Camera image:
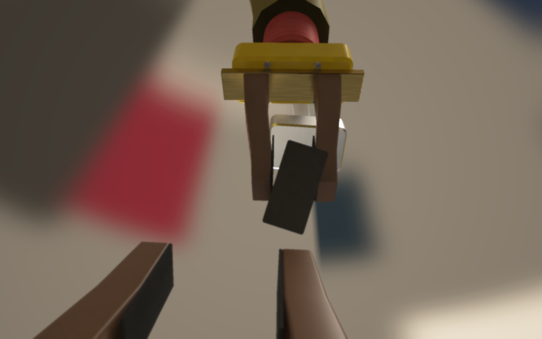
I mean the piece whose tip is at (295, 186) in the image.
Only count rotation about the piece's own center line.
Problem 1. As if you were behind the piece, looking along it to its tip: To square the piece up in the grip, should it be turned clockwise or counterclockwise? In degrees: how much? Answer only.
Clockwise, 17°

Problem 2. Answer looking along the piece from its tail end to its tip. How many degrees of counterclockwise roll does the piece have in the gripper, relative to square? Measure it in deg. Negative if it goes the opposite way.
17
